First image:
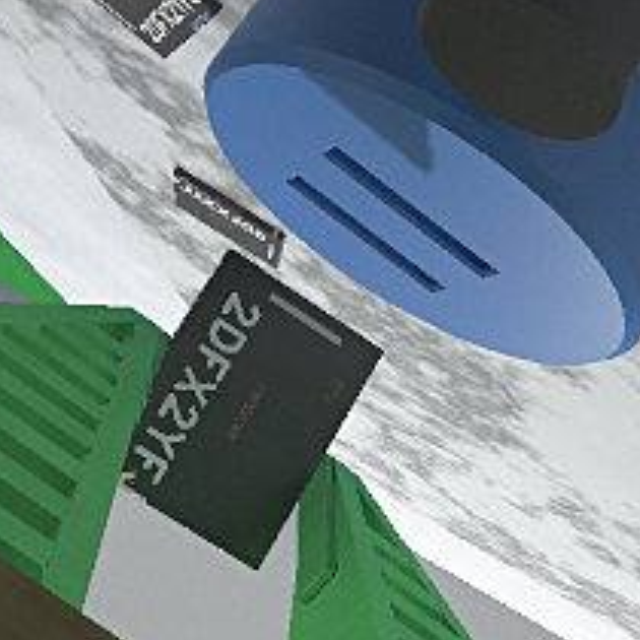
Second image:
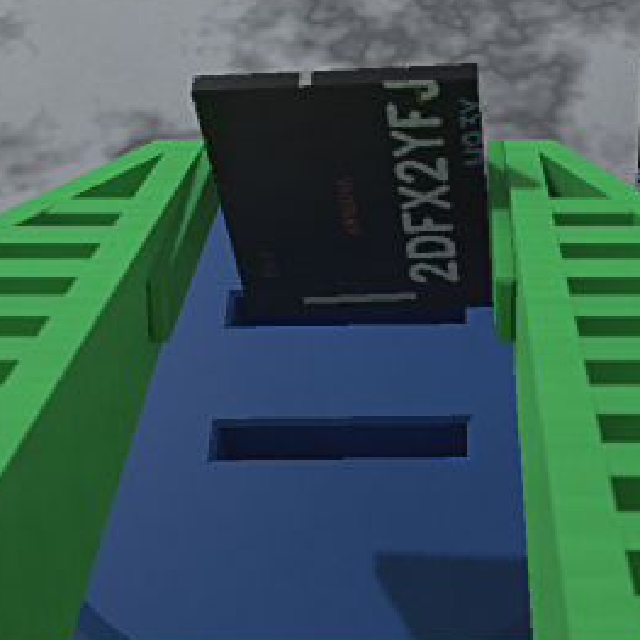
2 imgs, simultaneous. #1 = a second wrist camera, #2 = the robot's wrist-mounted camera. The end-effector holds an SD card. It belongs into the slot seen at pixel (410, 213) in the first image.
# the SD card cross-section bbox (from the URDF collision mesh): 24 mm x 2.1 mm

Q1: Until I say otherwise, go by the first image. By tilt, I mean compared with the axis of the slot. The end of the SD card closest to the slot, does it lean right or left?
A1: It leans left.
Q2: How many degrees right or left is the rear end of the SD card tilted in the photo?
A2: 2° right.
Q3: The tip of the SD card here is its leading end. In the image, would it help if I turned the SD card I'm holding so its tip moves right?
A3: Yes
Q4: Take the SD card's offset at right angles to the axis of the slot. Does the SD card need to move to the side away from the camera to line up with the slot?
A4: No
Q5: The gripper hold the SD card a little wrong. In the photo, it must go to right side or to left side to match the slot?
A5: Right side
